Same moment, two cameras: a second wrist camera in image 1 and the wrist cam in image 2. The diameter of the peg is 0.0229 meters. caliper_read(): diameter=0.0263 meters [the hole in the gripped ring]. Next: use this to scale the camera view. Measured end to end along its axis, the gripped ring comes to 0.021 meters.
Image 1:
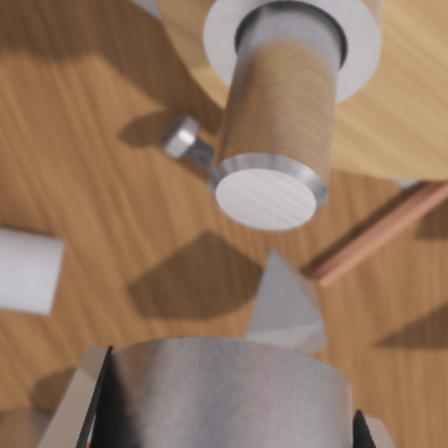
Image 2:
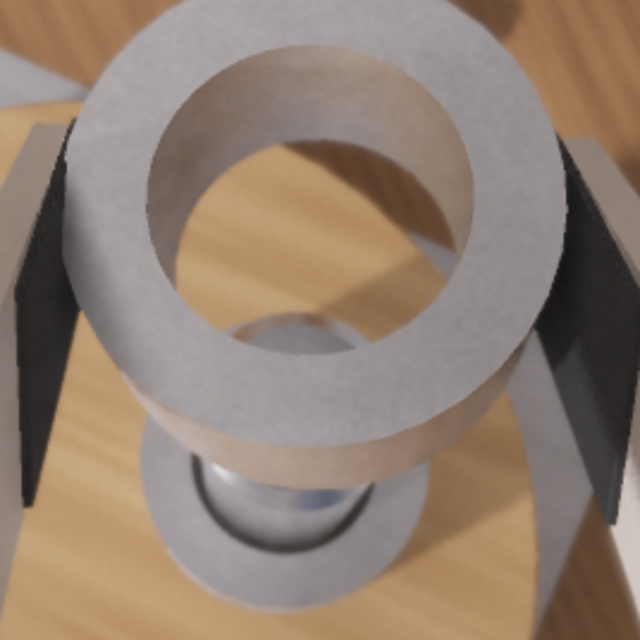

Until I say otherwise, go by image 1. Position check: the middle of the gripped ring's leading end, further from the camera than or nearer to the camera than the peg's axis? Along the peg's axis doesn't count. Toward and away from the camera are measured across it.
further
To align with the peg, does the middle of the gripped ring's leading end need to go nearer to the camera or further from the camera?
nearer
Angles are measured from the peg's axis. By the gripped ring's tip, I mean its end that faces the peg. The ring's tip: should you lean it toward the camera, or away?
away
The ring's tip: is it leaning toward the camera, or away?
toward
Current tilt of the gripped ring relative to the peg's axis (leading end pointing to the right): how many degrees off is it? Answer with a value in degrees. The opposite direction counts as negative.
-4.3
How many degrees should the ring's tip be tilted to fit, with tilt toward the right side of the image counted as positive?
4.3°
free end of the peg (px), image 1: [265, 201]
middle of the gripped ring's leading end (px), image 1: [227, 382]
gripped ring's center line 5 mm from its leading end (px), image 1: [224, 413]
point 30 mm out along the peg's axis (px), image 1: [240, 351]
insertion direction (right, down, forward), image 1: [0.17, -0.77, 0.61]
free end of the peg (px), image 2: [298, 407]
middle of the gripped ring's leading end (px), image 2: [316, 271]
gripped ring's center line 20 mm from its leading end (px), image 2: [309, 200]
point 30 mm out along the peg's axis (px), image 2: [312, 353]
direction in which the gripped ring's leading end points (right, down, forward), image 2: [0.08, 0.31, 0.95]
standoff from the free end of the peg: 3.28 cm
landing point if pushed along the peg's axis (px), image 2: [300, 343]
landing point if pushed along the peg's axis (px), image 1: [254, 220]
